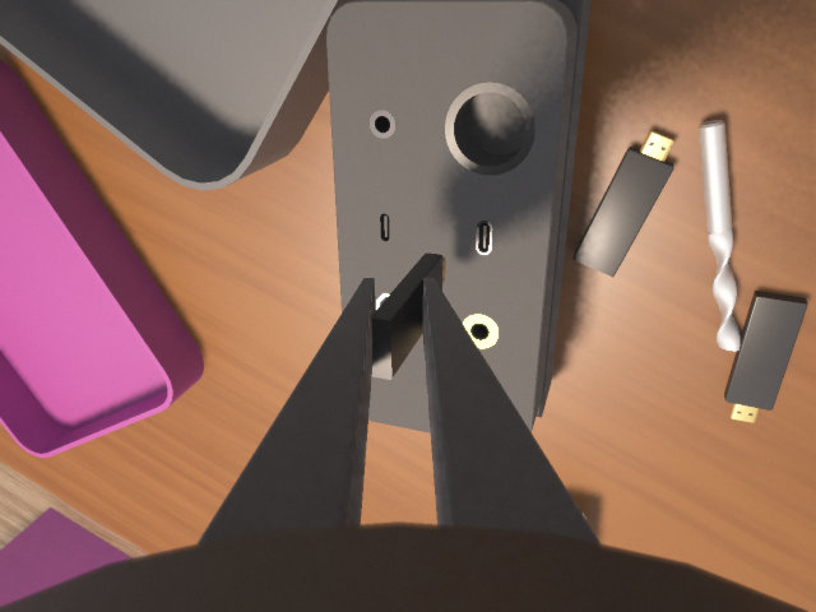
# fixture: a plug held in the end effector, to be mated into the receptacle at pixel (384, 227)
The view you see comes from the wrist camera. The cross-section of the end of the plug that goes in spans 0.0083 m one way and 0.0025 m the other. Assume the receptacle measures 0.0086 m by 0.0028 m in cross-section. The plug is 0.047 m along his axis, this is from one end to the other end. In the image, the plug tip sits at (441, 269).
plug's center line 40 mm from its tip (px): (392, 334)
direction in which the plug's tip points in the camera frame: [0.33, -0.42, 0.84]
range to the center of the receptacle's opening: 20.0 cm
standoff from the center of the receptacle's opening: 0.0105 m
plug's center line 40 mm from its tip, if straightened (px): (392, 334)
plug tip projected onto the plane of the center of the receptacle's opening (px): (451, 256)
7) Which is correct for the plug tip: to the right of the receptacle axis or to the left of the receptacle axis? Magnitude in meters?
right, 0.0205 m
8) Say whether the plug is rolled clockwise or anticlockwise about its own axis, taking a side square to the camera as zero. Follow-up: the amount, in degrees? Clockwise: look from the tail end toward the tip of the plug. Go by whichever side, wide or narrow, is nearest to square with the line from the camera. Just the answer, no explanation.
anticlockwise, 33 degrees
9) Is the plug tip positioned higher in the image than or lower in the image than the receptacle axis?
lower
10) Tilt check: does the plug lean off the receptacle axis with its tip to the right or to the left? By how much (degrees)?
0 degrees
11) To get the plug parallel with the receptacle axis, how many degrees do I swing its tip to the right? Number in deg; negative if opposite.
0
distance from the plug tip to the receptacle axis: 0.0215 m
